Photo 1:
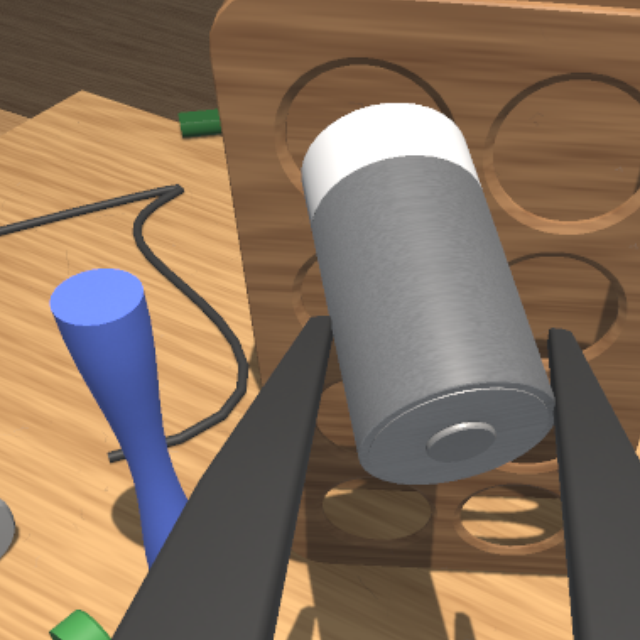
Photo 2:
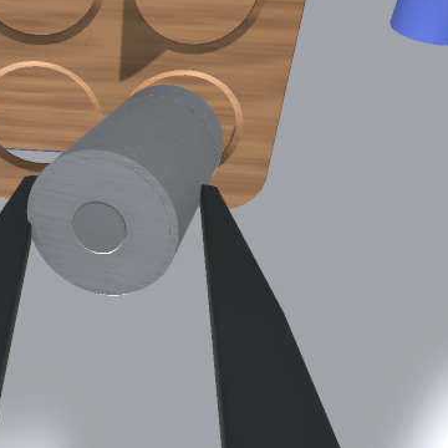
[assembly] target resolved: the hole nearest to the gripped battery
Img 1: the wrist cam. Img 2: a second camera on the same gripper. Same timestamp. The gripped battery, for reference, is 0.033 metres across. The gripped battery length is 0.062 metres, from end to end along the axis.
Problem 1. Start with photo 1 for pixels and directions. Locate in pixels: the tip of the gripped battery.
(385,168)
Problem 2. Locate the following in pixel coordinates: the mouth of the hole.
(367,146)
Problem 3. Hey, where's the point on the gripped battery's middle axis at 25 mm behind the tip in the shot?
(412,266)
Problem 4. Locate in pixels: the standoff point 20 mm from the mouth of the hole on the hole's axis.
(356,202)
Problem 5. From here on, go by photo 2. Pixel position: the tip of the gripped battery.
(166,141)
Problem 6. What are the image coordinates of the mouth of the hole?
(180,127)
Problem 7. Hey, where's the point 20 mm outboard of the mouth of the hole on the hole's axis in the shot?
(184,164)
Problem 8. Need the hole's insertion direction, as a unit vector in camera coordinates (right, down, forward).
[0.00, -0.62, 0.78]
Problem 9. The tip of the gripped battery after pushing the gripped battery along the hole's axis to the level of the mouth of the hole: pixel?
(166,127)
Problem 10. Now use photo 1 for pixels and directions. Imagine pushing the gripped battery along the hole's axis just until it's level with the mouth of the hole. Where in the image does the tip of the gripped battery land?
(388,147)
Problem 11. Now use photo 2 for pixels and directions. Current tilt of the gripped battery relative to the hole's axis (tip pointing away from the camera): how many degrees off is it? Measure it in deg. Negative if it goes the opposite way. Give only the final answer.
15
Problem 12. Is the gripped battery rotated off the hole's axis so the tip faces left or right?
Right
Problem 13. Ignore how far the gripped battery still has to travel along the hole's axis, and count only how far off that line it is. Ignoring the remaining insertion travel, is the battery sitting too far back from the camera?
No.
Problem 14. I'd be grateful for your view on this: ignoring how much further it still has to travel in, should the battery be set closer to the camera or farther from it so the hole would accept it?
farther
